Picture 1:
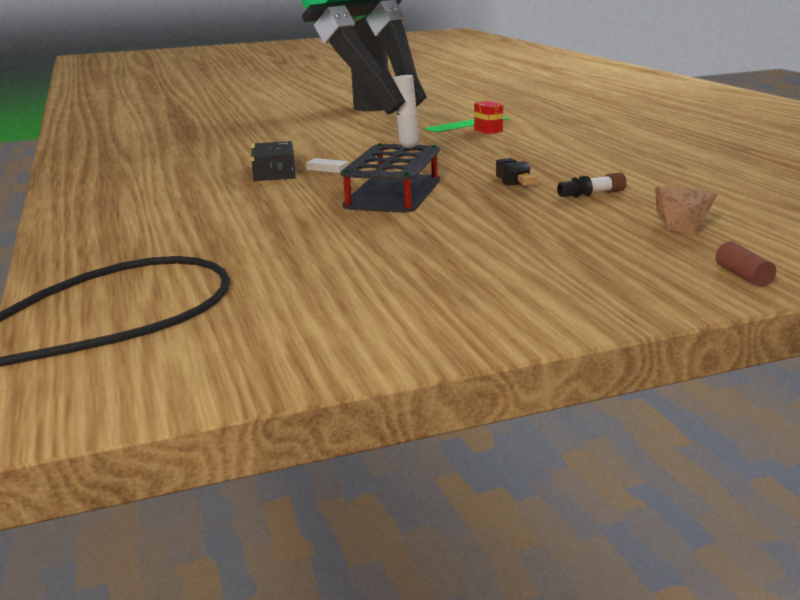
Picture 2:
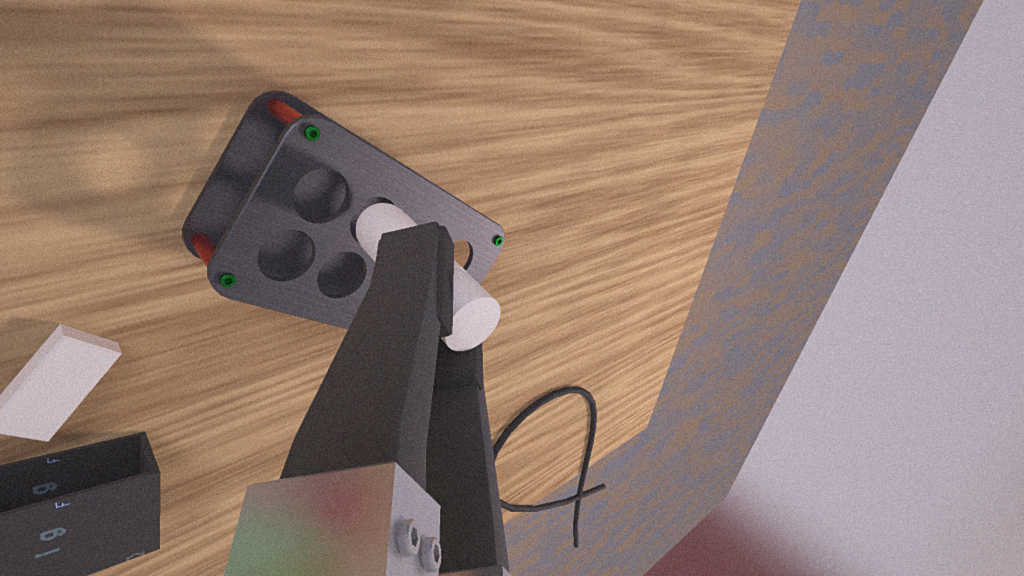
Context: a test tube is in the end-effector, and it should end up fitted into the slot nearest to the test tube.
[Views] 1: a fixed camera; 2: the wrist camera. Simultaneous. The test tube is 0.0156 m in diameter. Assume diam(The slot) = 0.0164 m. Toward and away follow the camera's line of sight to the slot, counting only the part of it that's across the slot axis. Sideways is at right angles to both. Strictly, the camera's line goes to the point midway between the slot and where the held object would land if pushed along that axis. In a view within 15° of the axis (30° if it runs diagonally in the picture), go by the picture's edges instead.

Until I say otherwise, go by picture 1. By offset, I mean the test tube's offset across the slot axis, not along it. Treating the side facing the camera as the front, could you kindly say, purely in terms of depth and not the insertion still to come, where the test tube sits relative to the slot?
Behind it

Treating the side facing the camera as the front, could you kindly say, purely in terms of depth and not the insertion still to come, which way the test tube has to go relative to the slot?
Toward the front

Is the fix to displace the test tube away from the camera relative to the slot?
No

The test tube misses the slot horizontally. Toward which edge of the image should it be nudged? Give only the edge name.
left

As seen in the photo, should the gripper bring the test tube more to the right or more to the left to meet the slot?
It should bring it more to the left.

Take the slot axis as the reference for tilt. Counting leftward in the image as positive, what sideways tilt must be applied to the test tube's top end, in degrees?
-5°
